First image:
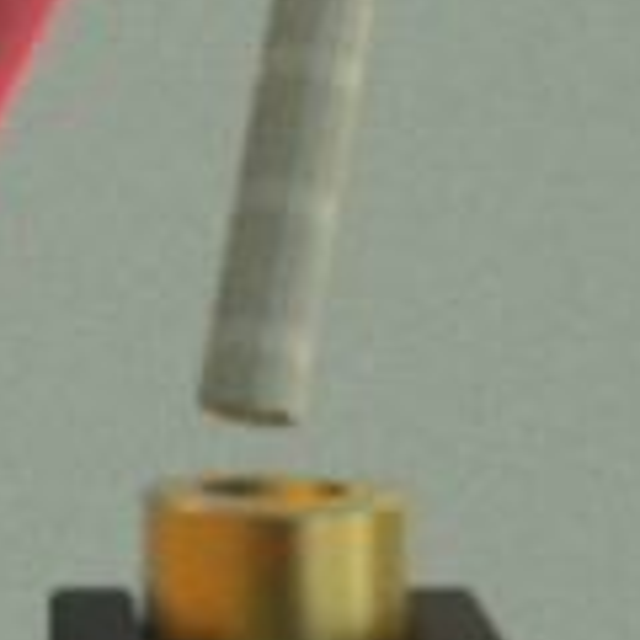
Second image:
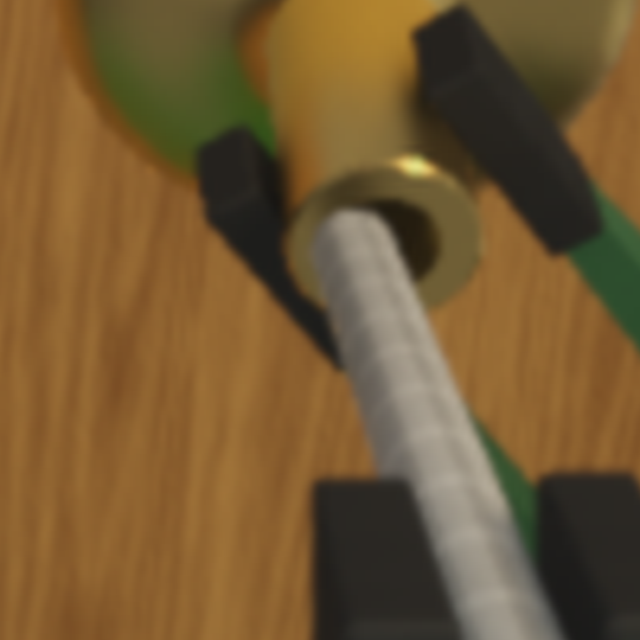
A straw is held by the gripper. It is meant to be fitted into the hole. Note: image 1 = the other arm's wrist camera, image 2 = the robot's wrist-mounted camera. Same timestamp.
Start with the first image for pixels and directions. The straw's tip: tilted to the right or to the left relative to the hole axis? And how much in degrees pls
Left, 9.6°

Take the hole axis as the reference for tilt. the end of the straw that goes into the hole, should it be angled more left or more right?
right

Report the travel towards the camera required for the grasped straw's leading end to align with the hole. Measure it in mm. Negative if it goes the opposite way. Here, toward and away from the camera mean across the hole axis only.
4

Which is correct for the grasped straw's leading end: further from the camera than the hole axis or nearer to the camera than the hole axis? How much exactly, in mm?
Further, 4 mm

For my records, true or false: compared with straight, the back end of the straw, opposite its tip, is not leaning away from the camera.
False

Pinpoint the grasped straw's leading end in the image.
[246, 413]

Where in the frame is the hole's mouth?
[273, 488]

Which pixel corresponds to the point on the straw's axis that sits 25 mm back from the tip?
[313, 45]

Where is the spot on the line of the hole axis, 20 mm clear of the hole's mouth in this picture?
[275, 160]

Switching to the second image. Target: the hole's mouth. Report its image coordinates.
[385, 245]

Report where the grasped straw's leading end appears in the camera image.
[351, 250]

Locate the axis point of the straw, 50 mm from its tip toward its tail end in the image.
[419, 435]

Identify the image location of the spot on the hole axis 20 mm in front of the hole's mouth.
[408, 400]

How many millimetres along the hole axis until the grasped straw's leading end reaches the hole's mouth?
4 mm

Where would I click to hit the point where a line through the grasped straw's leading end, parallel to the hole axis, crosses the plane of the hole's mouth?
[348, 220]

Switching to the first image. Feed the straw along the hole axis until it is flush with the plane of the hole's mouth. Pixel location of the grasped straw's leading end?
[246, 479]
